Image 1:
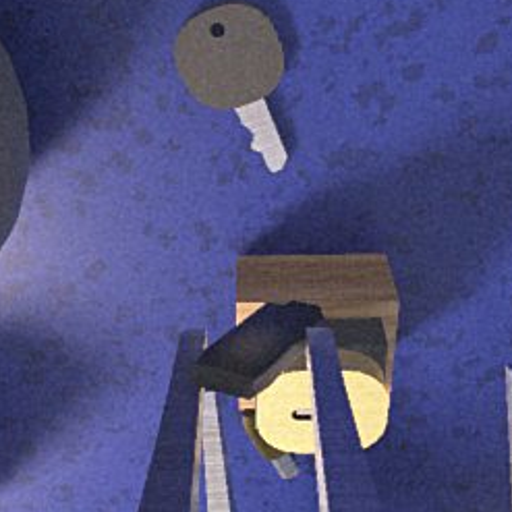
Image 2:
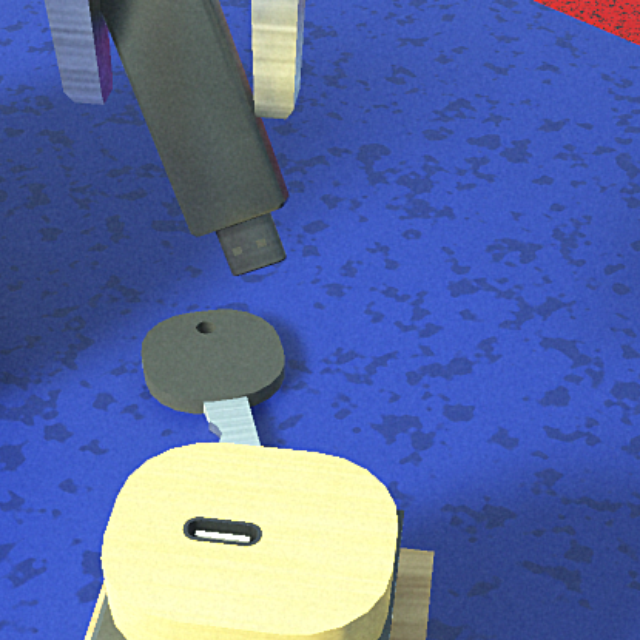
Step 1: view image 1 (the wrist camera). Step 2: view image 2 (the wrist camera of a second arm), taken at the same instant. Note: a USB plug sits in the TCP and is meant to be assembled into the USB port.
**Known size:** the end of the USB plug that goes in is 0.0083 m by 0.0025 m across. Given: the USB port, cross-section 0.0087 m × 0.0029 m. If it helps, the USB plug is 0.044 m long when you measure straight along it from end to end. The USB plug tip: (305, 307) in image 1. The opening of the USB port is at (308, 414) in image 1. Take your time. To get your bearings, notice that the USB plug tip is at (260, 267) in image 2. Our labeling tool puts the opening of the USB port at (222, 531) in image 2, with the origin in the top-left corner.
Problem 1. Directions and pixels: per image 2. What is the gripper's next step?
Swing the USB plug's rear end 20° right and 23° toward the camera, pivoting on its tip. Move the USB plug 5.9 mm left and 42.4 mm toward the camera. Then push it straight in.
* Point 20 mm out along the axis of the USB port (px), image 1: (314, 475)
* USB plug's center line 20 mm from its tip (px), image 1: (272, 336)
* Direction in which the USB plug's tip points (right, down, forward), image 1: [0.44, -0.18, 0.88]
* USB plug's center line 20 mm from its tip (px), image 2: (205, 124)
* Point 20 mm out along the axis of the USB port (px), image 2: (215, 405)
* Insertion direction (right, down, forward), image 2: [0.00, 0.66, 0.75]
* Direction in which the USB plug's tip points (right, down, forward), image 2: [0.35, 0.84, 0.41]
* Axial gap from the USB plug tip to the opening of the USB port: 8.4 mm
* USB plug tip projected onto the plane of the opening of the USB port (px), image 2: (260, 316)
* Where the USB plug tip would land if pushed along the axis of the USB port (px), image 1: (302, 286)
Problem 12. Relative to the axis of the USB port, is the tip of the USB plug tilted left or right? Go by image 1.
Right
